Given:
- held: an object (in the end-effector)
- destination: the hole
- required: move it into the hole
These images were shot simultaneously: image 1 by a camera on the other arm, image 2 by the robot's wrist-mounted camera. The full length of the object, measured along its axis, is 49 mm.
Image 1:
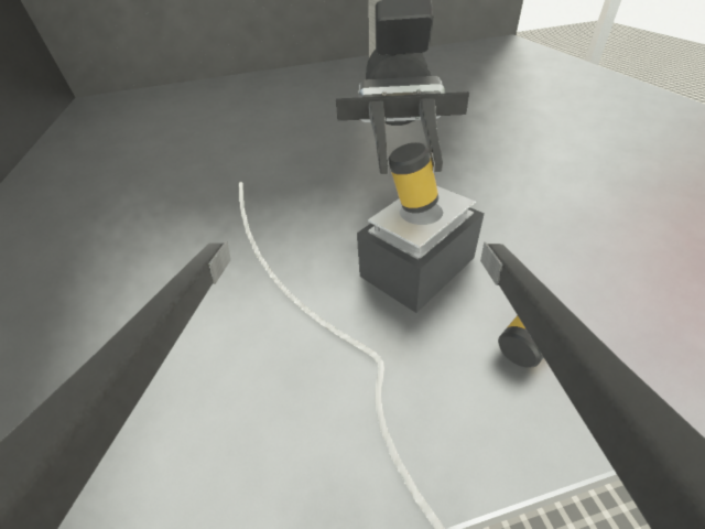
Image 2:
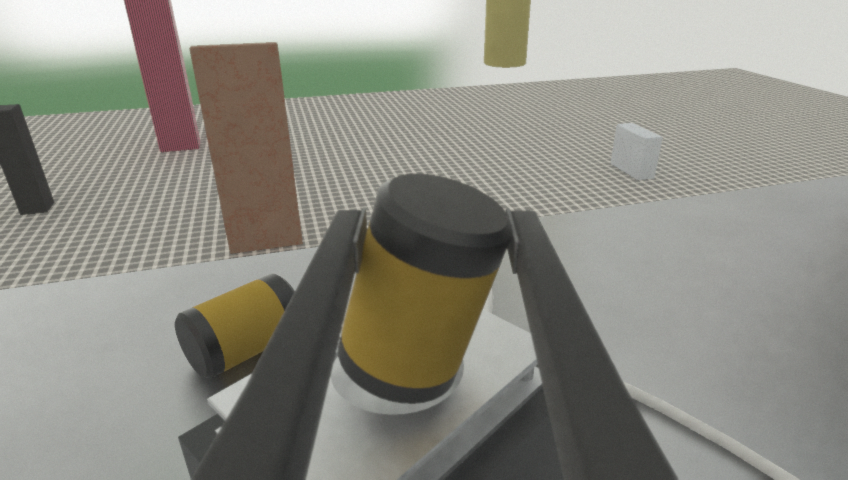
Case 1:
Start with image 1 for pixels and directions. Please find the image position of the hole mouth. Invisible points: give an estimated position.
[421, 211]
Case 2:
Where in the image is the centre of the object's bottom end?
[420, 203]
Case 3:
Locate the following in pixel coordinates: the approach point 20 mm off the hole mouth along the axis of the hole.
[422, 191]
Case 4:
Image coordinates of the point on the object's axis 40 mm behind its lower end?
[409, 161]
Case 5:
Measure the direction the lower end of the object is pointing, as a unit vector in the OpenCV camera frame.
[0.33, 0.69, 0.64]
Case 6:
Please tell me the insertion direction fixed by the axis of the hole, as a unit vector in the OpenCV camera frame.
[0.06, 0.72, 0.69]
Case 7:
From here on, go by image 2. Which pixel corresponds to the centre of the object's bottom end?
[395, 363]
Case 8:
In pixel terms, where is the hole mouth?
[397, 364]
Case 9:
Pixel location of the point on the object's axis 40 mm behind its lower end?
[438, 233]
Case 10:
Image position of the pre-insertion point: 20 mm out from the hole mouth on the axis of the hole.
[395, 304]
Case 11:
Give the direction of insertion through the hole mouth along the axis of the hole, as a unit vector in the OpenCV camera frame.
[0.00, 0.88, 0.48]
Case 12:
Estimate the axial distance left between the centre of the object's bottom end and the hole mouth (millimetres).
5.1 mm
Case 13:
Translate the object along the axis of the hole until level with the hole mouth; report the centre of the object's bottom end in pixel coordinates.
[396, 378]
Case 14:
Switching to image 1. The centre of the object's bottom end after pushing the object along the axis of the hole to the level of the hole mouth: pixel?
[420, 207]
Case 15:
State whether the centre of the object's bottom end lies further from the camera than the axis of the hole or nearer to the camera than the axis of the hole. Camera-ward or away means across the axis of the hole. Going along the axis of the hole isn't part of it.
further
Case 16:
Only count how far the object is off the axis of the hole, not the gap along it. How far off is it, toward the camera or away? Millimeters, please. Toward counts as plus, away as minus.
-5.3 mm
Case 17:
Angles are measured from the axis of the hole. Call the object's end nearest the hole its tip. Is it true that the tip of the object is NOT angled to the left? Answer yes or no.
yes
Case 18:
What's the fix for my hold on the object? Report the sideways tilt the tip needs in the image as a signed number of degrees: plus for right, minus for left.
-16°
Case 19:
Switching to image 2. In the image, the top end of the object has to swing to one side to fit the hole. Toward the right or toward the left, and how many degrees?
Toward the left, 16°
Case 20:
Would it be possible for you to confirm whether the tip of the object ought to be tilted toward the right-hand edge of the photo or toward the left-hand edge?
It ought to be tilted toward the right-hand edge.
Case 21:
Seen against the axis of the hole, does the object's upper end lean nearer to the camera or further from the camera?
nearer
